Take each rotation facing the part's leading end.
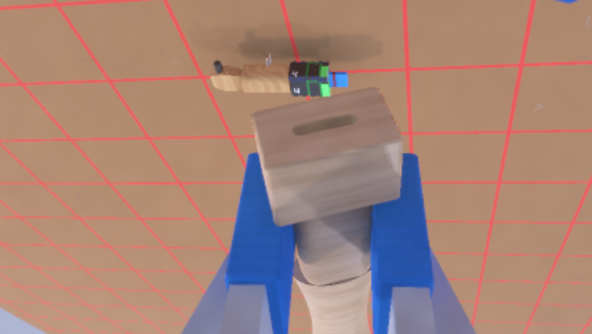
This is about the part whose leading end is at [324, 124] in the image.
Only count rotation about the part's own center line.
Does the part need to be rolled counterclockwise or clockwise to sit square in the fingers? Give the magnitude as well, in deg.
clockwise, 15.8°
